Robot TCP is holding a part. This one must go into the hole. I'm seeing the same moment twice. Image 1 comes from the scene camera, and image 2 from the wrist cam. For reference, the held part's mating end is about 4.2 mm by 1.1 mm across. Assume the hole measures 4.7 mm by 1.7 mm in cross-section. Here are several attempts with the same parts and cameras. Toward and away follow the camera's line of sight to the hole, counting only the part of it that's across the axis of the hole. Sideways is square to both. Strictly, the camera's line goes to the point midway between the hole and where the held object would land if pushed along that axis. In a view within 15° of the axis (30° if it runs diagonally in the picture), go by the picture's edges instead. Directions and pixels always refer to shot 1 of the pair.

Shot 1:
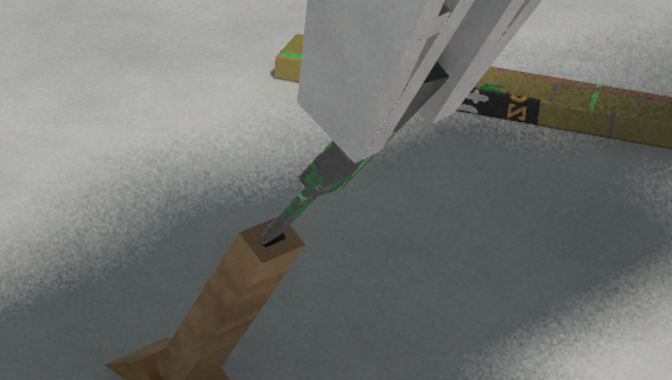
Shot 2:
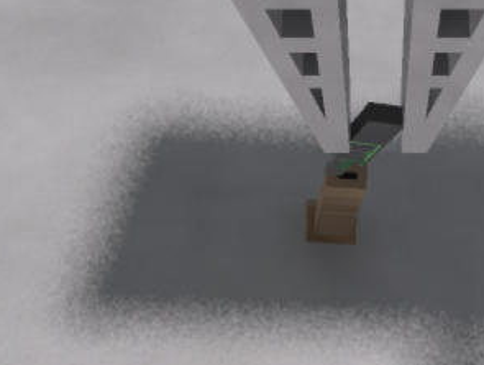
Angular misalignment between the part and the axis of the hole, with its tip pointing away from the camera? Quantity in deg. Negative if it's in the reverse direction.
-6
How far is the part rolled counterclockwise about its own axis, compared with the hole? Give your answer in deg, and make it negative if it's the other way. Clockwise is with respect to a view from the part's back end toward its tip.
1
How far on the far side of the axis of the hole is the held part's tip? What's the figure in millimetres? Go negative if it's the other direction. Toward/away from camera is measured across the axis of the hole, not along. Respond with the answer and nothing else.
-3.7
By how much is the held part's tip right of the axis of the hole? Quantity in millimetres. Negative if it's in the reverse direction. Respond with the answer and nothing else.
-0.8
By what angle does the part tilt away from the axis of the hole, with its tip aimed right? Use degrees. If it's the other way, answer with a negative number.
-8
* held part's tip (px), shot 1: (262, 242)
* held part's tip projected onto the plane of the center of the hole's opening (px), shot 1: (257, 251)

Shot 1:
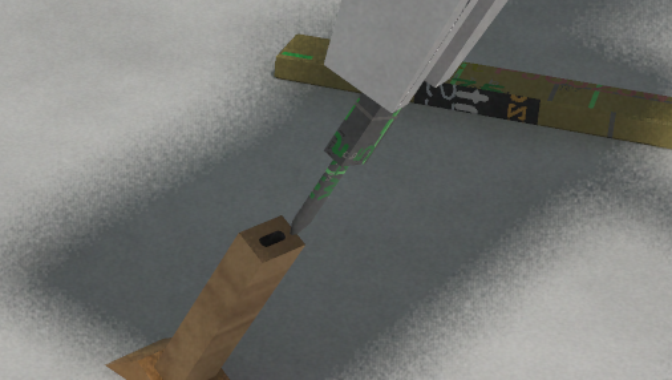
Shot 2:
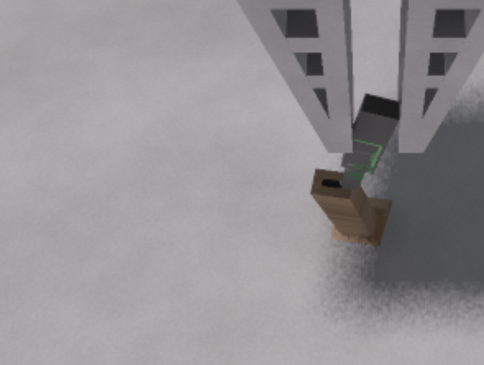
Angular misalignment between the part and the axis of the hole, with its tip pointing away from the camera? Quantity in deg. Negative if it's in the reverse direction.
-19
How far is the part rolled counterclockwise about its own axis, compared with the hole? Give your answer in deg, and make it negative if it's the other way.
0
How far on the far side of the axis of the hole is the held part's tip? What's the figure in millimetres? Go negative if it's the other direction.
2.9
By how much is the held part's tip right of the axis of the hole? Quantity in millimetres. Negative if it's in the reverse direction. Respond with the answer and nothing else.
2.1
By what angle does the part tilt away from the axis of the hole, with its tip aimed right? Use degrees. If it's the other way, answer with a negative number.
0
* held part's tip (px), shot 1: (293, 233)
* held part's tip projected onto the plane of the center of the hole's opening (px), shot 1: (292, 235)

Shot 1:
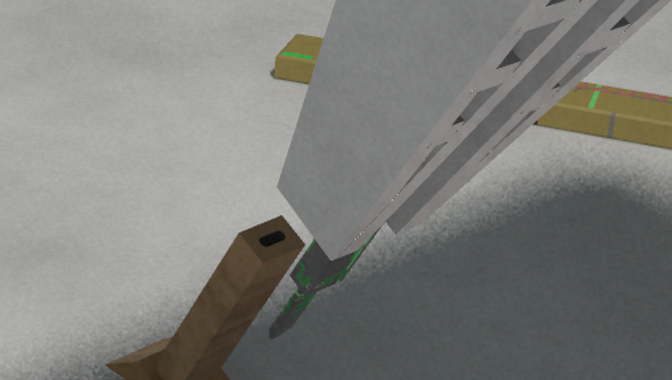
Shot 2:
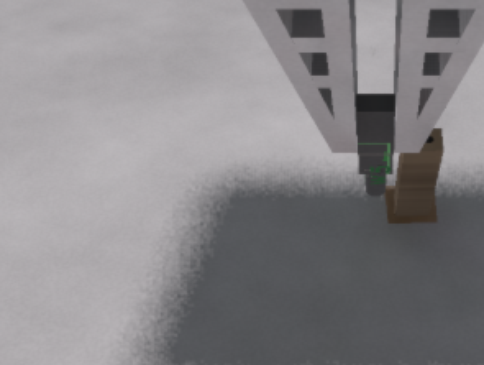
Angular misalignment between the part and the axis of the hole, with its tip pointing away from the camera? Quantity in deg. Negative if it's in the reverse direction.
2
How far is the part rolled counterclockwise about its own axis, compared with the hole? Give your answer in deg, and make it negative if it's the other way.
-2
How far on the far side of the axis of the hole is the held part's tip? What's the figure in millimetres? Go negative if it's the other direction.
-15.3
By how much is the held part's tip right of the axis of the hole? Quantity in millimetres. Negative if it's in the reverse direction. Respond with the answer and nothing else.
7.7
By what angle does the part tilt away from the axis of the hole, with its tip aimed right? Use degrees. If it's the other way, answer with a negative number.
0
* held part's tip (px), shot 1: (274, 336)
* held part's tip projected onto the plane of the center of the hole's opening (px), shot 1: (273, 337)
